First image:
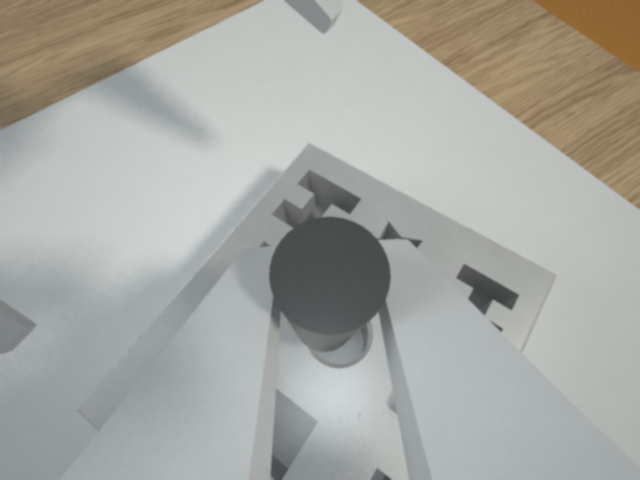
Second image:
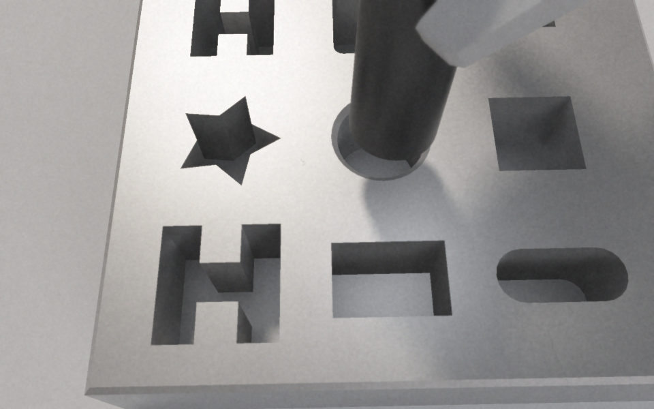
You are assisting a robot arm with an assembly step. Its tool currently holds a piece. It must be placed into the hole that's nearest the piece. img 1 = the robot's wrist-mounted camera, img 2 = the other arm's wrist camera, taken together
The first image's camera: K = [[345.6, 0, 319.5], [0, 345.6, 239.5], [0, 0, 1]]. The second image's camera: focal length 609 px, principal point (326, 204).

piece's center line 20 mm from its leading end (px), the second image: (406, 53)
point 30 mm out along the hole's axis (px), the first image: (340, 311)
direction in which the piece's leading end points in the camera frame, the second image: [-0.02, 0.48, 0.88]
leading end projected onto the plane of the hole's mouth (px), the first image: (325, 327)
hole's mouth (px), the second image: (381, 136)
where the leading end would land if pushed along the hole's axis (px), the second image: (388, 153)
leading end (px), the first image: (324, 320)
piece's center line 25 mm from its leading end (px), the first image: (325, 305)
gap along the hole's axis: 12.2 mm
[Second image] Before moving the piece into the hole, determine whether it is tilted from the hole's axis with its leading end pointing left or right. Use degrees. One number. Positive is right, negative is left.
-1.2
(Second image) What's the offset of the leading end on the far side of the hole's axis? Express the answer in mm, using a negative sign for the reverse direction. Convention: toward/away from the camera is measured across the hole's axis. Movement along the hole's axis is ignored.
-4.0
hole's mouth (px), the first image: (338, 332)
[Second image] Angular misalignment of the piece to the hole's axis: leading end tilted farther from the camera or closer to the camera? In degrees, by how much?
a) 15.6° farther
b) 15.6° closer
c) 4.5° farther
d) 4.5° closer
d
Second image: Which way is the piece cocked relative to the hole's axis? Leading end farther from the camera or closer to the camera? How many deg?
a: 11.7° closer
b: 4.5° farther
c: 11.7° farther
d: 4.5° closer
d
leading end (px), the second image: (393, 123)
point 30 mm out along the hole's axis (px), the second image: (392, 48)
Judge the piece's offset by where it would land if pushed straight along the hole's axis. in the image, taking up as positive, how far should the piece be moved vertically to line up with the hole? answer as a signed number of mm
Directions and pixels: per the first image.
-1.4 mm
